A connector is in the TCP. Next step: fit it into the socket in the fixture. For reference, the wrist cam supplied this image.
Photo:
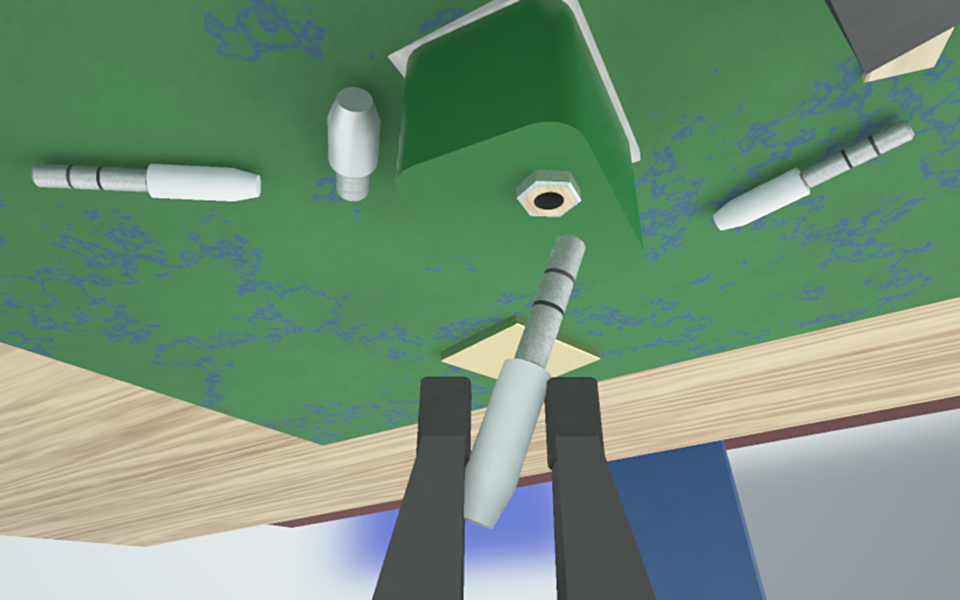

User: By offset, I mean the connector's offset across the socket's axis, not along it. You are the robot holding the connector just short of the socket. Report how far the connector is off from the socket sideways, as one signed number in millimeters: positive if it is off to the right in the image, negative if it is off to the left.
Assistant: +4.3 mm

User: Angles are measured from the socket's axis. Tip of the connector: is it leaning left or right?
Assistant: Right.

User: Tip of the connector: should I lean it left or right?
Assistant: Left.
